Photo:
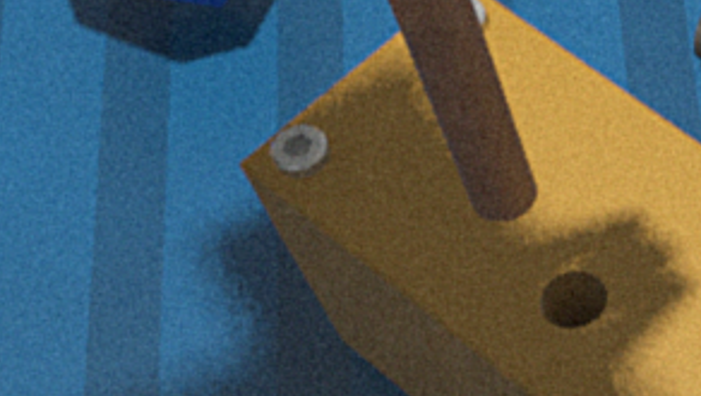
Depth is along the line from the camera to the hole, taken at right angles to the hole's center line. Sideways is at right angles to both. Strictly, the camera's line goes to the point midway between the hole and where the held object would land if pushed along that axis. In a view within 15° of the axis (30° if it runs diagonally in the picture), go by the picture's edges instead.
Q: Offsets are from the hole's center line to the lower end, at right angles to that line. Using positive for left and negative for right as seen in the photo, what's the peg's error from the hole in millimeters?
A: +3 mm

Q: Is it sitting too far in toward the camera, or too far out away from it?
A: Too far in toward the camera

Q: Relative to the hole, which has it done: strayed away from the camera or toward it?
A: toward
